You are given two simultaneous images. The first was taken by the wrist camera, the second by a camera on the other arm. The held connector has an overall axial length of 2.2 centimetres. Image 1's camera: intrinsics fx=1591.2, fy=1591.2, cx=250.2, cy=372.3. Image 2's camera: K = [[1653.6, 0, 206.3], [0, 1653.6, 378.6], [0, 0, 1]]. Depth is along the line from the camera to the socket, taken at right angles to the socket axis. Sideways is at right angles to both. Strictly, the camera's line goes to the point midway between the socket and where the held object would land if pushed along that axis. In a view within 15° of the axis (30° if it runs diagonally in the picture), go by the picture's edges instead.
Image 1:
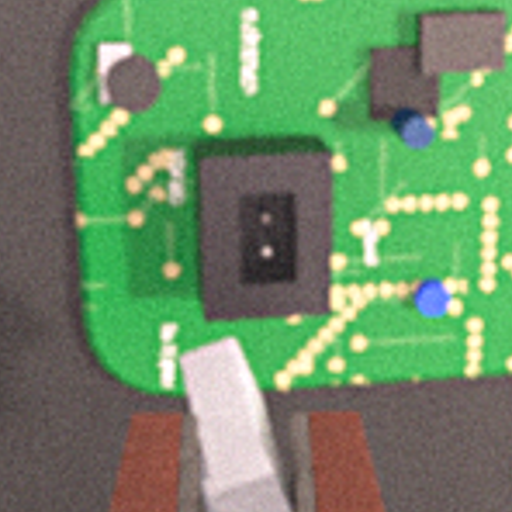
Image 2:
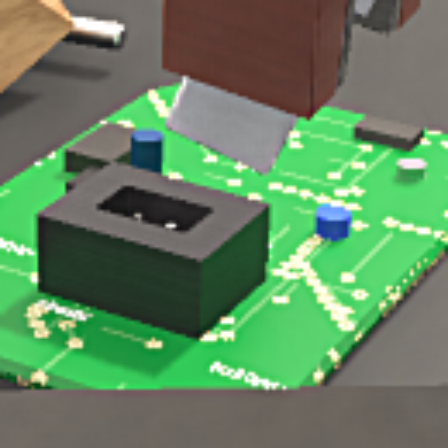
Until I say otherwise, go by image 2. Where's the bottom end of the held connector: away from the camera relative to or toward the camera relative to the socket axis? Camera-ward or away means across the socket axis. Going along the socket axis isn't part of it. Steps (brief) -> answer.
Image 2: leading end at (220, 137), socket at (154, 208)
Image 1: leading end at (220, 376), socket at (268, 238)
Let g be the gap along the axis, d the offset away from image 2's camera, and s the offset to the right in image 2
s ≈ 6.7 mm
In image 2 it looks 7.1 mm out along the axis: 0.9 g + 0.44 d - 0.01 s = 7.1
In image 1 it looks -12.2 mm across the axis (right is positive): 1.0 d + 0.06 s = -12.2
Solving: g = 14.1 mm, d = -12.6 mm
Final answer: toward
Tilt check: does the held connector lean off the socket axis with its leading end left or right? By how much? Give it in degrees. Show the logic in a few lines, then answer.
Leading end at (220, 137)
10 mm back along its center line: (262, 56)
If it were straight, that would be at (223, 42)
The difference has a component of 38.8 px right
At about 10.38 px/mm, that's 38.8 / 10.38 = 3.7 mm
Its back end leans asin(3.7 / 10) = 22° that way, so its leading end points left
Final answer: left, 22 deg
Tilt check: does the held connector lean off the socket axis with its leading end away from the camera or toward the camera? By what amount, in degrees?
away, 8 deg
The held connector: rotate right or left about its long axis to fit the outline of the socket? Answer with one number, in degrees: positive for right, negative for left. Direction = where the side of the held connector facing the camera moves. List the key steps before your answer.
Across its leading end, its midline runs from (168, 112) to (271, 162)
Matched to the socket, that would run from (175, 105) to (266, 170)
So it's rolled about 20° right
Final answer: -20
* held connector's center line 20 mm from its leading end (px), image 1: (254, 506)
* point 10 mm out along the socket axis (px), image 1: (281, 263)
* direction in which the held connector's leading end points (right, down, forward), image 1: [-0.19, -0.69, 0.69]
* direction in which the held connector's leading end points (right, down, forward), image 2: [-0.40, 0.70, 0.59]
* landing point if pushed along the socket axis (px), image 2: (216, 264)
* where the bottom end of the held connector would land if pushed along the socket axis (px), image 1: (206, 334)
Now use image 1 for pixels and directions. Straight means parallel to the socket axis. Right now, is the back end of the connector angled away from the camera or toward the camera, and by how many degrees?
Away from the camera, 23 degrees
